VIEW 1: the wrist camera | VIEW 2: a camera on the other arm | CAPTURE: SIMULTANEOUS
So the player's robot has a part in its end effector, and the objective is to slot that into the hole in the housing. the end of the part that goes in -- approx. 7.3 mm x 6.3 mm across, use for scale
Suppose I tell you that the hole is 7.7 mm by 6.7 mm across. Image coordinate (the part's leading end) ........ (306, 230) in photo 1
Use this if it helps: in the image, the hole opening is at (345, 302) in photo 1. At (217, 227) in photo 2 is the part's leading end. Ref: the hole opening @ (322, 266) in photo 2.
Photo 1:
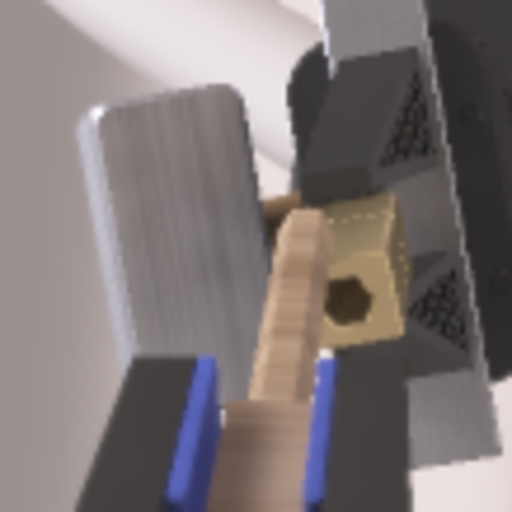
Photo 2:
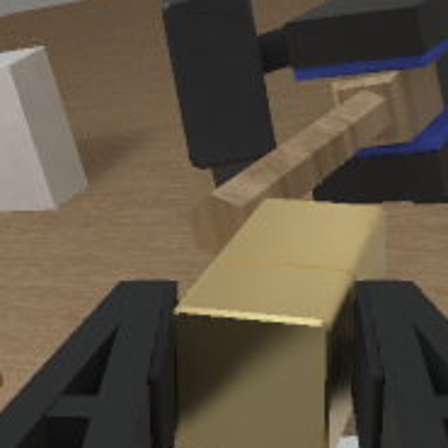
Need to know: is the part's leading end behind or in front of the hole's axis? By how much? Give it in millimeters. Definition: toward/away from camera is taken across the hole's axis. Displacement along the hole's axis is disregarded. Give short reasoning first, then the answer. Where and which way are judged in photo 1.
Tip at (306, 230), hole at (345, 302)
Gap along the axis ≈ 0.6 mm
Pushed straight in, it lands at (307, 229)
Its miss has a component of 61.2 px toward the viewer
Scale that way ≈ 6.99 px/mm
Offset = 61.2 / 6.99 = 8.8 mm
=> 8.8 mm in front
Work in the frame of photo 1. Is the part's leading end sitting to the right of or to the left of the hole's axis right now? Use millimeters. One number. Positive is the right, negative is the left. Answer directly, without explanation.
-7.5
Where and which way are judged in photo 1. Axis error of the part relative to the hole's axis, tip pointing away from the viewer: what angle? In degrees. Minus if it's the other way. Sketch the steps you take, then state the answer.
Tip at (306, 230)
50 mm back along its center line: (278, 416)
If it were straight, that would be at (264, 365)
The difference has a component of 47.5 px away from the viewer
At about 8.31 px/mm, that's 47.5 / 8.31 = 5.7 mm
Its tail end leans asin(5.7 / 50) = 7° that way, so its tip points toward the viewer
=> -7
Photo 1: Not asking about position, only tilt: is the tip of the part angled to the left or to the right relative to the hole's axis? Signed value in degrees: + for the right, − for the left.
-3
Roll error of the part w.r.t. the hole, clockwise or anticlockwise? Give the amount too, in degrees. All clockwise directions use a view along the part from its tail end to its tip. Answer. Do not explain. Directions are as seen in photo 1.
14° clockwise
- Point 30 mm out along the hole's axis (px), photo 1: (327, 384)
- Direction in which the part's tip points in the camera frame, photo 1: [0.00, -0.44, 0.90]
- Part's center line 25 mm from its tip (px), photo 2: (299, 165)
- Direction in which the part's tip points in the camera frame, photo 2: [-0.36, 0.34, -0.87]
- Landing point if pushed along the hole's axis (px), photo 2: (216, 229)
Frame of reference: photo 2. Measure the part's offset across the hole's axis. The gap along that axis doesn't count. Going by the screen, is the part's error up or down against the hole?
The error is up on the screen.
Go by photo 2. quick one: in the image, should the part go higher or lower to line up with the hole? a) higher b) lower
b
